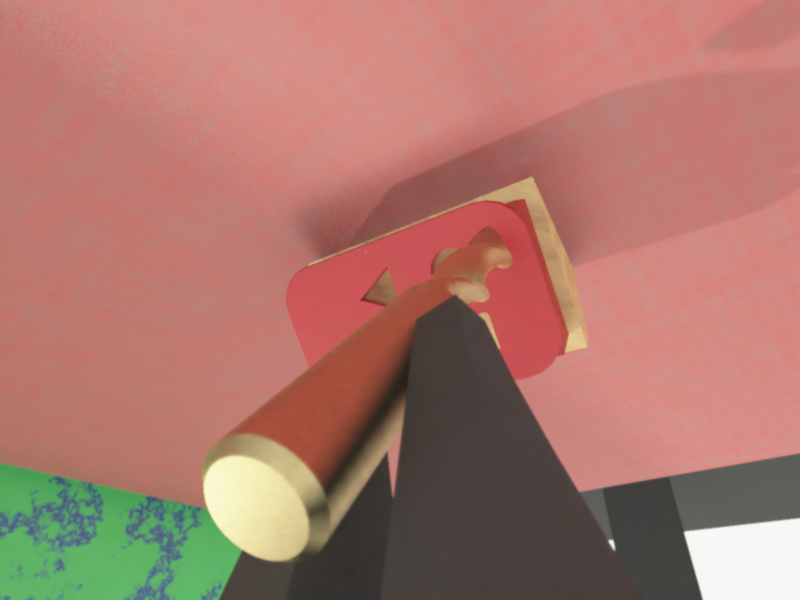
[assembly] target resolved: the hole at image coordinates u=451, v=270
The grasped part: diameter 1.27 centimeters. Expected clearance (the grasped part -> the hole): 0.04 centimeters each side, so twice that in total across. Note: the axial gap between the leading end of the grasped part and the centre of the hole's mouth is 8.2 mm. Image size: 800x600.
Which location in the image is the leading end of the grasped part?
(495, 247)
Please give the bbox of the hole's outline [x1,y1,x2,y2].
[430, 248, 472, 291]
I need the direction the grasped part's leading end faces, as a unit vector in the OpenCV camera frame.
[0.35, -0.31, 0.88]
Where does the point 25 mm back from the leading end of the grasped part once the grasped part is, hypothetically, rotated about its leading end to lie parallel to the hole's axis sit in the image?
(474, 259)
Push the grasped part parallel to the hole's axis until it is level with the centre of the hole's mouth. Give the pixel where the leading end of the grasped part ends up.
(500, 244)
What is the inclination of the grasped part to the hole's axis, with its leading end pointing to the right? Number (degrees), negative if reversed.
-1
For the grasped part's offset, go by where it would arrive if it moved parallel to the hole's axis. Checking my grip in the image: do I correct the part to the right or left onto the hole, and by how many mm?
Left, 14.7 mm
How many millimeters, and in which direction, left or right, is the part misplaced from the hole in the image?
14.7 mm, right
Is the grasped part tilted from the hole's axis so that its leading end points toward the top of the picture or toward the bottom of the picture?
up
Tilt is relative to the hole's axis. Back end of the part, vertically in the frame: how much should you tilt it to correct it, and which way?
5°, up
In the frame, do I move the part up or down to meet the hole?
down
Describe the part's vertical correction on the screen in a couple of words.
Move it down
